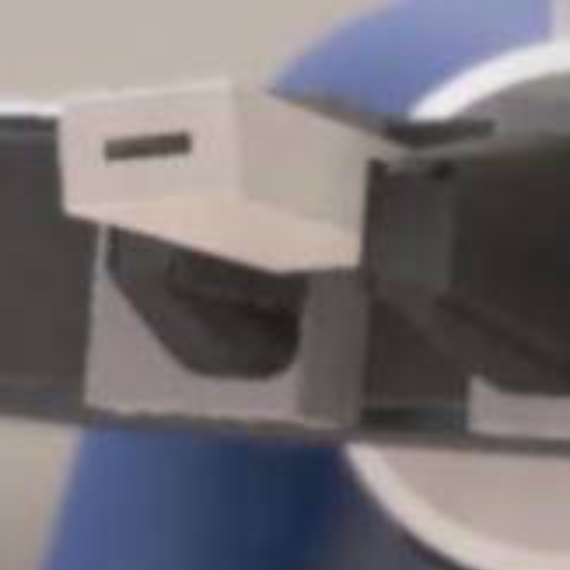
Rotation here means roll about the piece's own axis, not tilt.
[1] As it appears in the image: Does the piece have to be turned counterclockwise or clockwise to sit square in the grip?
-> Clockwise
